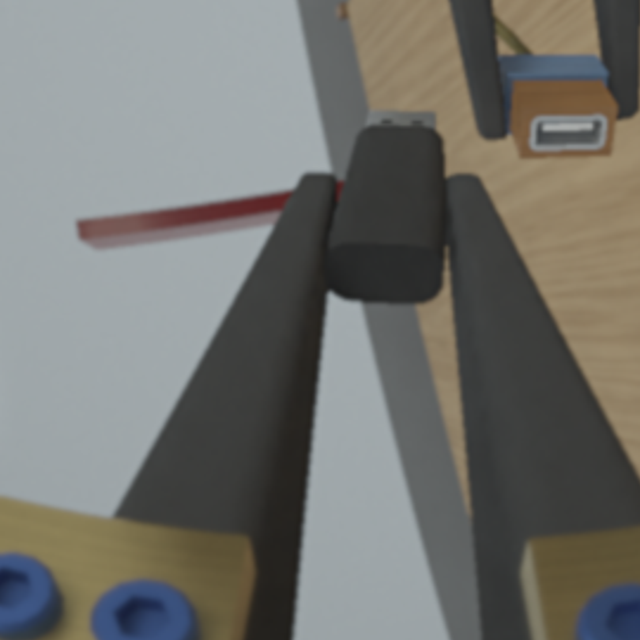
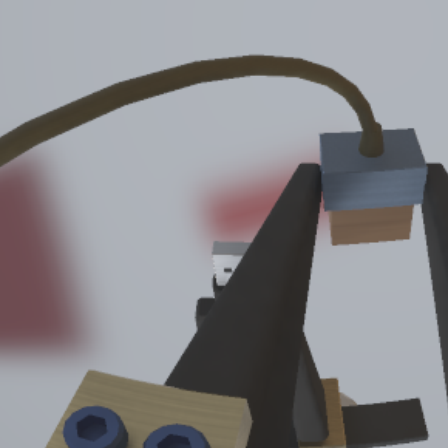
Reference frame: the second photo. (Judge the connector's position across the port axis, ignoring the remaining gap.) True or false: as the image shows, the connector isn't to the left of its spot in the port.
False

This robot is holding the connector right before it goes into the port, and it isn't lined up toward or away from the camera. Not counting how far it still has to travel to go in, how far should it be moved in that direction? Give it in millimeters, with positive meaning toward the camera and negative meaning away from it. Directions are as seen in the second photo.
-3 mm

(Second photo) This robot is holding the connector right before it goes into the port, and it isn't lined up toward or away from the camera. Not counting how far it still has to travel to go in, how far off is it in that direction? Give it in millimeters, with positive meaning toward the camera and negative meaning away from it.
+3 mm
